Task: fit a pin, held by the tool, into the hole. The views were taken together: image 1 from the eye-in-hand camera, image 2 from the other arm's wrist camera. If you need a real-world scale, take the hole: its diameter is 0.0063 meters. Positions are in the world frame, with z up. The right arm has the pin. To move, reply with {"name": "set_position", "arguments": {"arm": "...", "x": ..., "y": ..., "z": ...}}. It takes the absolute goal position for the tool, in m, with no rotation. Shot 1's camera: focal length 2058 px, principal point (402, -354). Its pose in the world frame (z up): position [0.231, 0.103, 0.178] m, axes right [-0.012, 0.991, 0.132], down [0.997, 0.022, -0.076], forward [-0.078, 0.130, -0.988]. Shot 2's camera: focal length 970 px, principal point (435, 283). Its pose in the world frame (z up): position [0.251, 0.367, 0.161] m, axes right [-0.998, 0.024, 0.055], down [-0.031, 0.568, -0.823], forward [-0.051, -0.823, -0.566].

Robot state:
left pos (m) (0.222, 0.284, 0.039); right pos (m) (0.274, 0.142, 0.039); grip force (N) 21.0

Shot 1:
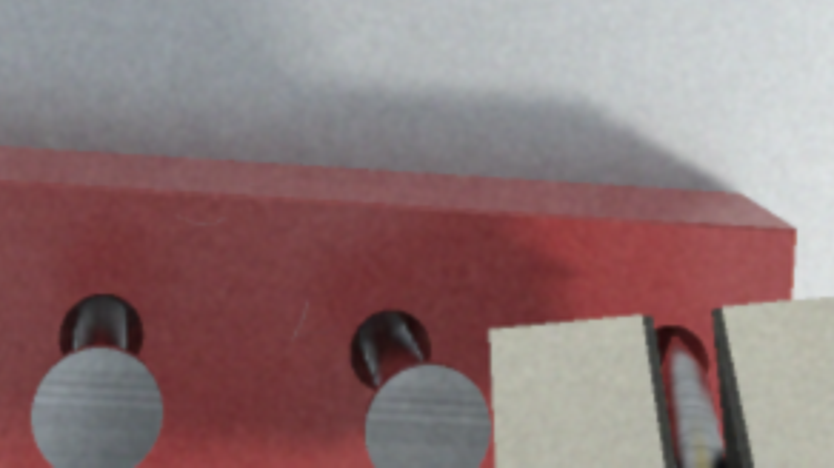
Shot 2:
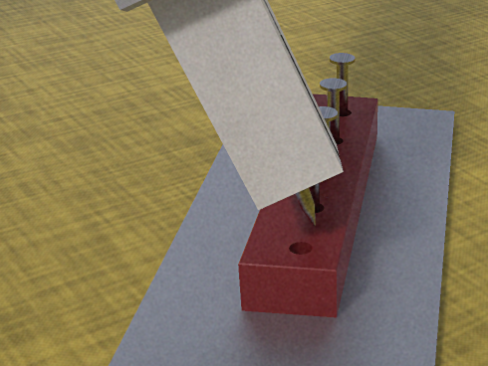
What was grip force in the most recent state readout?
21.0 N

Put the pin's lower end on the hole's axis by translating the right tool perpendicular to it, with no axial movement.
{"name": "set_position", "arguments": {"arm": "right", "x": 0.278, "y": 0.143, "z": 0.039}}

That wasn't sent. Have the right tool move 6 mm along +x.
{"name": "set_position", "arguments": {"arm": "right", "x": 0.280, "y": 0.142, "z": 0.039}}
